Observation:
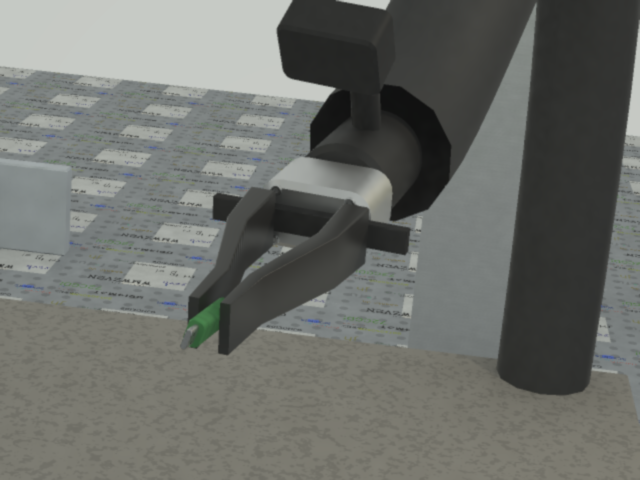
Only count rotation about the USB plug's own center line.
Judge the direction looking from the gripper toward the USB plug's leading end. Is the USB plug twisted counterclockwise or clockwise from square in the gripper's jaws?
Counterclockwise

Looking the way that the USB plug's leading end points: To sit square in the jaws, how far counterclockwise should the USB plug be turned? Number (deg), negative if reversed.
-17

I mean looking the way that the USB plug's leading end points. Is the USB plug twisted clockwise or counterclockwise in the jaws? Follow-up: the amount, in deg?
Counterclockwise, 17°

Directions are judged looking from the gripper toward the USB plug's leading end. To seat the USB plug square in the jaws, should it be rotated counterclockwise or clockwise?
Clockwise
